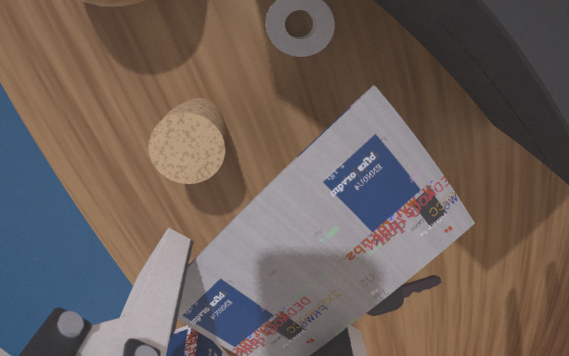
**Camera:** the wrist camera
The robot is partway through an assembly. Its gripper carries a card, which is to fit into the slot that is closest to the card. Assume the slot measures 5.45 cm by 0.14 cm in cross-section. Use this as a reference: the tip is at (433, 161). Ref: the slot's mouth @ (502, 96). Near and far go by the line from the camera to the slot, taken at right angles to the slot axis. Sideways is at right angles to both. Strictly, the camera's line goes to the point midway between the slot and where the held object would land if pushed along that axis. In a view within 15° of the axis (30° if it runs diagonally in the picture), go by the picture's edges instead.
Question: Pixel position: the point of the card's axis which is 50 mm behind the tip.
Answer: (301, 276)
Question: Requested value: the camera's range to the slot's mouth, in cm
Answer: 11.2 cm
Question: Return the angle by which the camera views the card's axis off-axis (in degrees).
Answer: 81.1 degrees
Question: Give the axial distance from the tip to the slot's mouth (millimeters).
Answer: 27.2 mm
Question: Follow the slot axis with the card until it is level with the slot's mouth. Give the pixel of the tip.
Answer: (499, 92)
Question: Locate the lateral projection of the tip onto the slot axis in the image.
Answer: (436, 164)
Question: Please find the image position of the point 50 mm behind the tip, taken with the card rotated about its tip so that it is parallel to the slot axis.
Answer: (316, 276)
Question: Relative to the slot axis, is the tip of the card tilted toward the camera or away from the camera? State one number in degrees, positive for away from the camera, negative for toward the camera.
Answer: 10.4
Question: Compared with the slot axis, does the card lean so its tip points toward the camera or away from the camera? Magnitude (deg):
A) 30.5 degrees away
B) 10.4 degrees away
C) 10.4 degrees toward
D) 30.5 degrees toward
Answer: B
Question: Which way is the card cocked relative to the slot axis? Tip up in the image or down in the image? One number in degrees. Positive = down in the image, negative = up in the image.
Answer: 3.3
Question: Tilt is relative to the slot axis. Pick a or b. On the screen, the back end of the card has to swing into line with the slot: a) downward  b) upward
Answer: a
